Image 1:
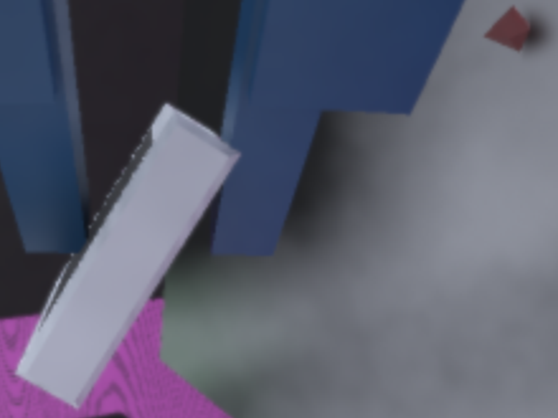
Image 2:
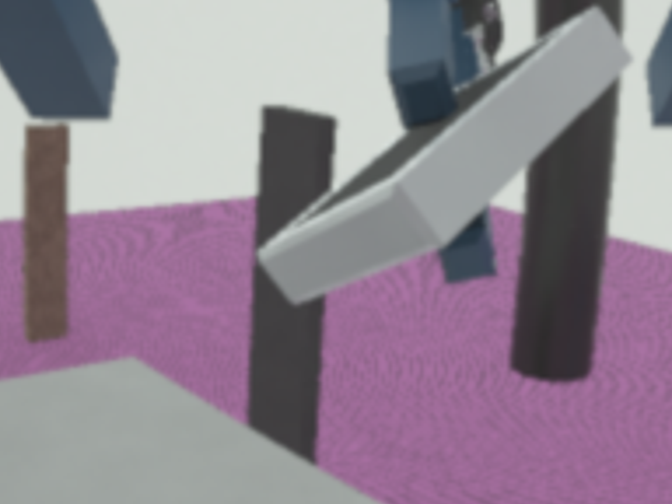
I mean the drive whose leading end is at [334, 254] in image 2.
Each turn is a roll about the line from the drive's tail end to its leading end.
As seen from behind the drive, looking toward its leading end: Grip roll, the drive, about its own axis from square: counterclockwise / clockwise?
clockwise
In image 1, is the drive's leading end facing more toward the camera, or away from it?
away
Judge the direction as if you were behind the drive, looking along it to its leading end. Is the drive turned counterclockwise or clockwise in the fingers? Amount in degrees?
clockwise, 31°
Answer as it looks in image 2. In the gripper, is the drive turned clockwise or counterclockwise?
counterclockwise
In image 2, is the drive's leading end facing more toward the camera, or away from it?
toward
